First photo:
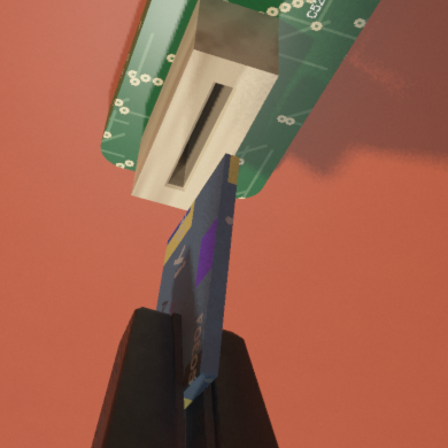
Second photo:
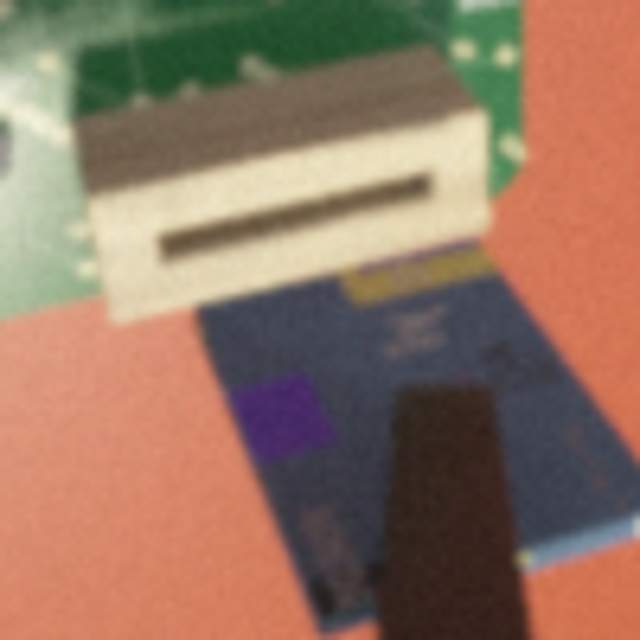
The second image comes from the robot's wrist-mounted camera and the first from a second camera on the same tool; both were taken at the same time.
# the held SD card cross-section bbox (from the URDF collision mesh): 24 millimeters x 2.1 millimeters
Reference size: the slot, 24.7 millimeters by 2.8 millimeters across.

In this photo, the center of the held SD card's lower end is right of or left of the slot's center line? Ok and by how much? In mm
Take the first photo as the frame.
right, 1 mm
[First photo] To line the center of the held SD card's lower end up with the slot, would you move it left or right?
left
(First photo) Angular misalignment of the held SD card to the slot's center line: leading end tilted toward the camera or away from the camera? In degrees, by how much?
toward, 2°
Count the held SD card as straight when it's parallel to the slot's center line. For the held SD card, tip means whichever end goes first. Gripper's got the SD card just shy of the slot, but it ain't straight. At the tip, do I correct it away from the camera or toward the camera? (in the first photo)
Away
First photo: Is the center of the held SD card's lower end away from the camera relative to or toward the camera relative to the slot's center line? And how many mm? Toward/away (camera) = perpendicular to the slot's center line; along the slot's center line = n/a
0 mm
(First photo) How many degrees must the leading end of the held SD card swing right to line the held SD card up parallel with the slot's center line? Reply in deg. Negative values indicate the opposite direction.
-2
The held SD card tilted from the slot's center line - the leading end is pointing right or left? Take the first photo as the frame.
right
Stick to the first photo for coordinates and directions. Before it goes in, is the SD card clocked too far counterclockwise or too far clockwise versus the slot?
clockwise
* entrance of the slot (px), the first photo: [198, 140]
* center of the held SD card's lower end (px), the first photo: [201, 201]
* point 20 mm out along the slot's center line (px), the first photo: [186, 243]
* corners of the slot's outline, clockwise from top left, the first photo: [215, 84], [233, 89], [182, 189], [167, 185]
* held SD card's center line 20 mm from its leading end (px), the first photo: [184, 322]
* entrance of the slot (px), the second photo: [301, 216]
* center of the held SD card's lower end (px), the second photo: [338, 278]
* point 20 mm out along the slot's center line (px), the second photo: [368, 354]
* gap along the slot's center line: 12 mm
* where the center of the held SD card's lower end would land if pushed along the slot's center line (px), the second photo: [300, 201]
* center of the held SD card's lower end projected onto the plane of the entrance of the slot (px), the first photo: [206, 143]
